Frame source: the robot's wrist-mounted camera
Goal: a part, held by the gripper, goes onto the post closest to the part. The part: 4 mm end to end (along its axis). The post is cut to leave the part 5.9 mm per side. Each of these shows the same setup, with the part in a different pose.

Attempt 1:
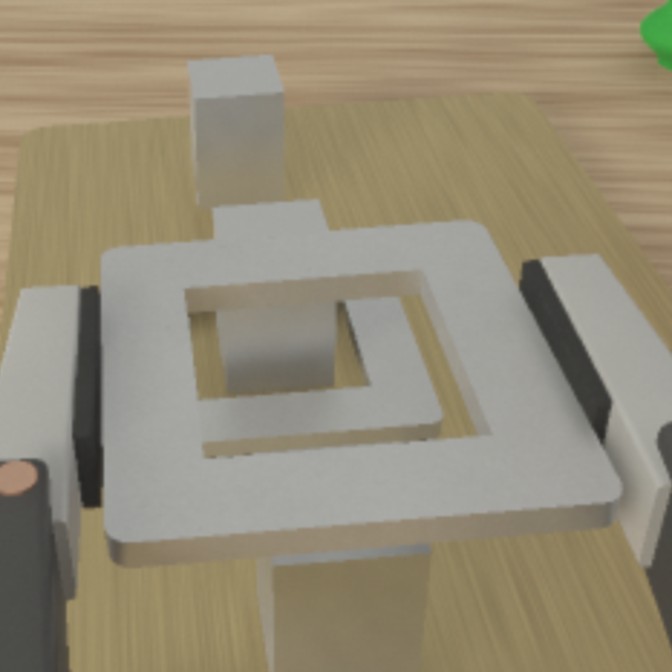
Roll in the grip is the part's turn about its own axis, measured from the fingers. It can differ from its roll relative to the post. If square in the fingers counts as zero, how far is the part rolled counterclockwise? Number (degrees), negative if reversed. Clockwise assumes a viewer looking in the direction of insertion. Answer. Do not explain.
2

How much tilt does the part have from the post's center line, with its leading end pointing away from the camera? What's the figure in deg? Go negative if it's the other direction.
0

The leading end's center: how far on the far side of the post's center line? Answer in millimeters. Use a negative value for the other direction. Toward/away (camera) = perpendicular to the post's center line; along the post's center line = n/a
-1.4

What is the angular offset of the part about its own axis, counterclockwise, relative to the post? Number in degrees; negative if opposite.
0

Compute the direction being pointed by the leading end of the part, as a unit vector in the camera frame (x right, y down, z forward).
[0.05, 0.83, 0.55]

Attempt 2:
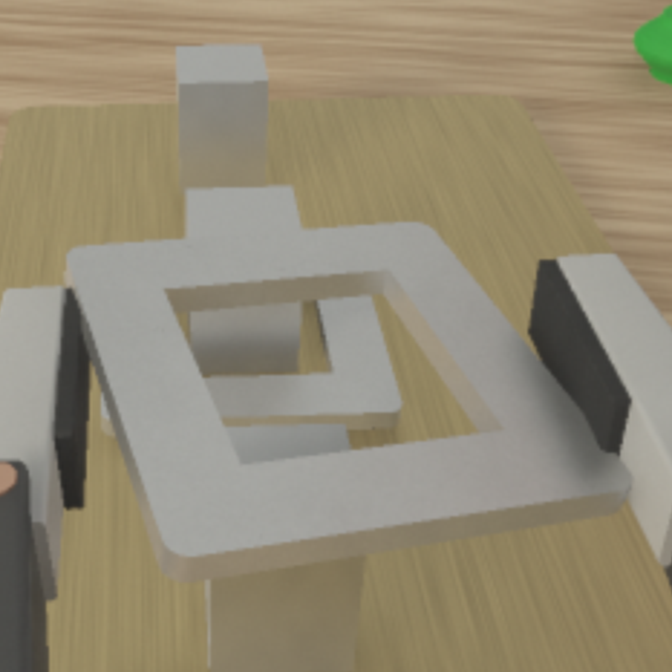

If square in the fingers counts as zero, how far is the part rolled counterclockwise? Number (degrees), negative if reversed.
14

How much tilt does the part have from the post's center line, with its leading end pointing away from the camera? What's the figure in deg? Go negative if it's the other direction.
-1

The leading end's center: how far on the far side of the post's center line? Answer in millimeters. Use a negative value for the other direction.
-3.7

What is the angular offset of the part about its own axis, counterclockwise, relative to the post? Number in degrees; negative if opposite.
14

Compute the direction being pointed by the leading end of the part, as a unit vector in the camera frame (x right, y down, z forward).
[-0.10, 0.83, 0.55]
